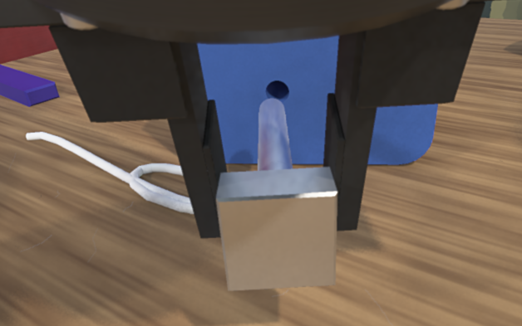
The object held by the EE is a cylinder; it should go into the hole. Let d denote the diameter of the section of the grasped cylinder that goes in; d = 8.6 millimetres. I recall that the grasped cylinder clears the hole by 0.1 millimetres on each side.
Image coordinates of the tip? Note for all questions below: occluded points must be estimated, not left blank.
(271, 109)

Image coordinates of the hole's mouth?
(277, 91)

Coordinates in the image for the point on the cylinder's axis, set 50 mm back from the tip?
(275, 178)

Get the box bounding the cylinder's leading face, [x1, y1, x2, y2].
[262, 100, 281, 119]

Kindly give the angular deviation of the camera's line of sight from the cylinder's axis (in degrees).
19°

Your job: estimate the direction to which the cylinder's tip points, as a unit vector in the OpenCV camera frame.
[-0.02, -0.46, 0.89]

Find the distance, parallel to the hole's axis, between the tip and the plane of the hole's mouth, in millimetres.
17.7 mm

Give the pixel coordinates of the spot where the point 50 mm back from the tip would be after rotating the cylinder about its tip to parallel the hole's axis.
(247, 189)

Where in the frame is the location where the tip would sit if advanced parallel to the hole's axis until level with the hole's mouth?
(277, 91)

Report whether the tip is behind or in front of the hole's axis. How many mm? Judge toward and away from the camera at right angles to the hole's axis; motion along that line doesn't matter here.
0.0 mm

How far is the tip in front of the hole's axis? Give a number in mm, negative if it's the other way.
0.0

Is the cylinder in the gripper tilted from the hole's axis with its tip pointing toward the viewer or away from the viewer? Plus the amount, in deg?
away, 6°

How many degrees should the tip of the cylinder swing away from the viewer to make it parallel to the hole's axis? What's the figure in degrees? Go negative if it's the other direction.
-6

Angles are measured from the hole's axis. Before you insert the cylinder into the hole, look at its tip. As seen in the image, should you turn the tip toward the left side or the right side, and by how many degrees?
The right side, 6 degrees

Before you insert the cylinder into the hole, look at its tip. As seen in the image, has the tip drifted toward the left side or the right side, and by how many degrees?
The left side, 6 degrees
